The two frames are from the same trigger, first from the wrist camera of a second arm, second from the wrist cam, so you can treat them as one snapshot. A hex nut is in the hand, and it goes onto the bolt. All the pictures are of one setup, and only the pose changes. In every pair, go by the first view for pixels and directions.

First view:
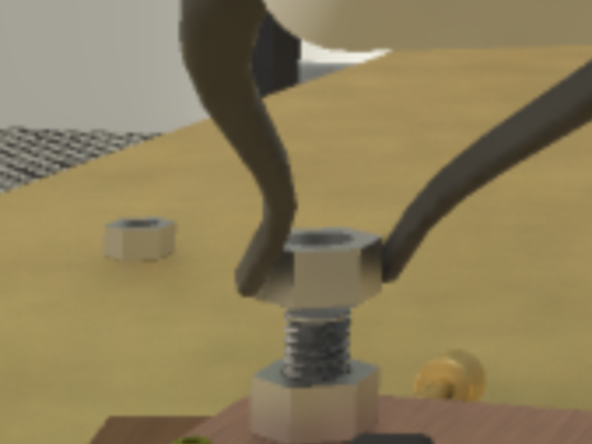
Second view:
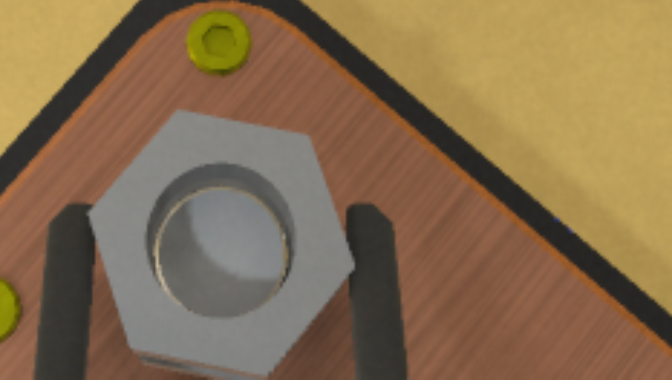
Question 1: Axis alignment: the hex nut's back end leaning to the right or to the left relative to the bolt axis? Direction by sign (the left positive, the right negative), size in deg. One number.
0

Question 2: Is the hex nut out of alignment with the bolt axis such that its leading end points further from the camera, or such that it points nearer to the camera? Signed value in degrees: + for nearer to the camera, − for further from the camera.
0

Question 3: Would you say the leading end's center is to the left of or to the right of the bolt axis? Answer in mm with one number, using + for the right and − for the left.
0

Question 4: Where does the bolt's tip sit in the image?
(318, 310)

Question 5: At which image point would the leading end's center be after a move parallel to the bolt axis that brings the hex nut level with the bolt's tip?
(318, 310)

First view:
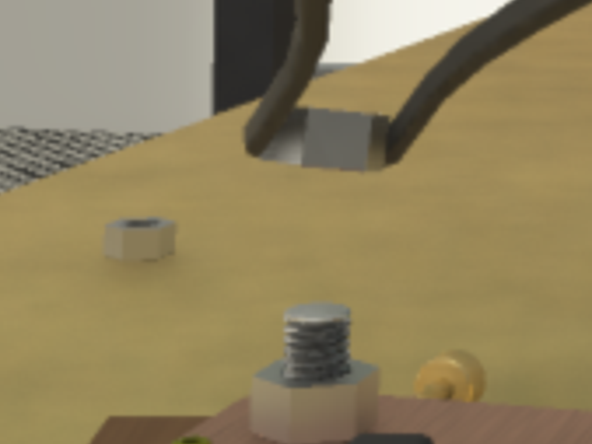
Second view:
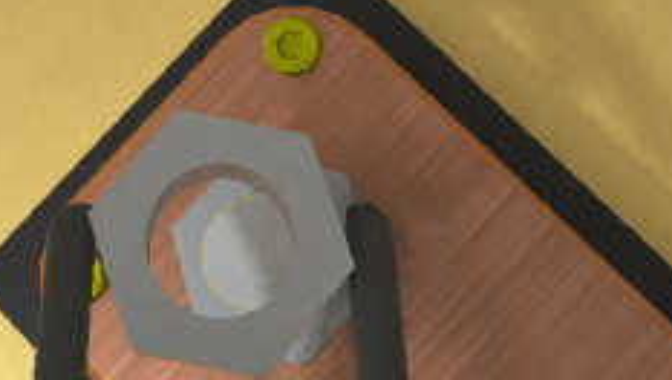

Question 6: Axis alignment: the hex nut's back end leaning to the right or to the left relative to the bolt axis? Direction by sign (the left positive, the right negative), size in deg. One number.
-6

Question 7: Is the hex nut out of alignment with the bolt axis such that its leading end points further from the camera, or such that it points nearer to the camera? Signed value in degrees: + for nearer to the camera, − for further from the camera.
8

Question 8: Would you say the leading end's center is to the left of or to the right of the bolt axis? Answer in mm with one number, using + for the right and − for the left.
0

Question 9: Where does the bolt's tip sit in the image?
(318, 310)

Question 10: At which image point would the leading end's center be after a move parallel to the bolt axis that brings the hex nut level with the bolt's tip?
(317, 310)

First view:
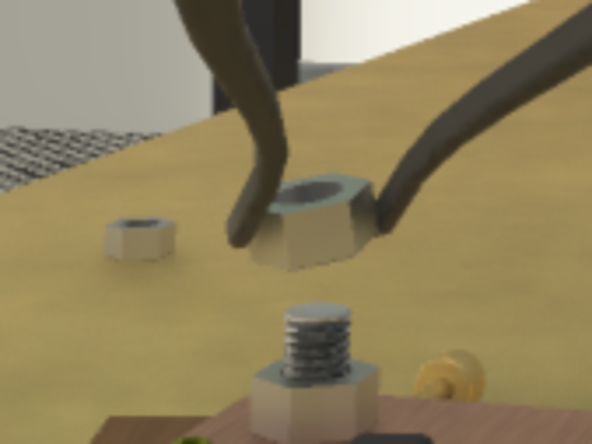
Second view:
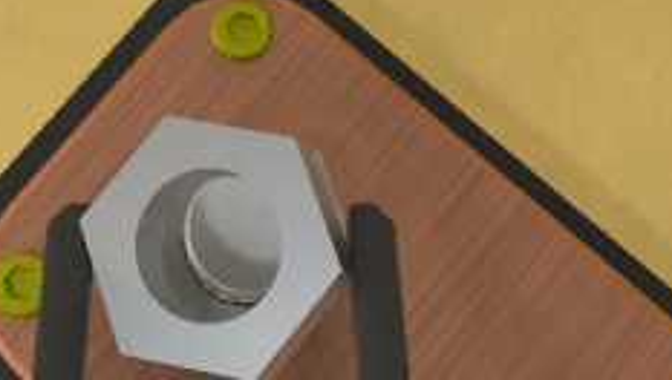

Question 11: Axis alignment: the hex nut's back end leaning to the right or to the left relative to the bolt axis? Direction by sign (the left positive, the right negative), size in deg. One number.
9

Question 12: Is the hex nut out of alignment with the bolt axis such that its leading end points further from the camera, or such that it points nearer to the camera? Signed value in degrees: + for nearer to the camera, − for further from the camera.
-6

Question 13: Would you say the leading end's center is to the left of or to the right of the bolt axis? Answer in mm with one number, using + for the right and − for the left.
0

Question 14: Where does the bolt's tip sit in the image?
(318, 310)

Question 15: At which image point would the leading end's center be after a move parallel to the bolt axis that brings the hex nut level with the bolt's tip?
(314, 314)

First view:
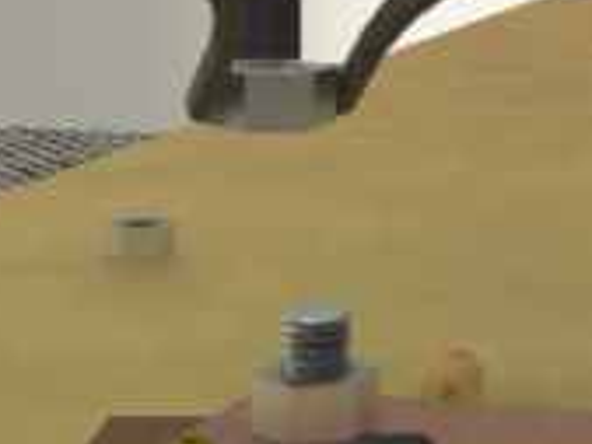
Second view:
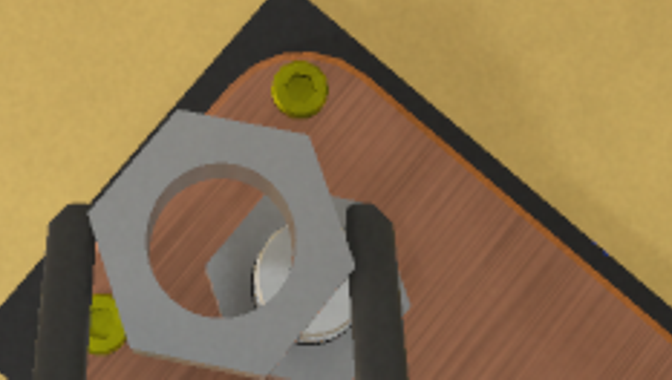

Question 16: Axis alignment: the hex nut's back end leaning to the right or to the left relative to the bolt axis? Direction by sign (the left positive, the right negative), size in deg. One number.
0

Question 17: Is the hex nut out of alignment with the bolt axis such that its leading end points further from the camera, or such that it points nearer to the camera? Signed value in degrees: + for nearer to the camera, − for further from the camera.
0

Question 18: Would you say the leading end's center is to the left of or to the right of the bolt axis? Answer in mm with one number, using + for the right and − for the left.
-7

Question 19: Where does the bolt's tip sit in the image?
(318, 310)

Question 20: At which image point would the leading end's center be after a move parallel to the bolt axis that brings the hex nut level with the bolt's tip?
(266, 316)
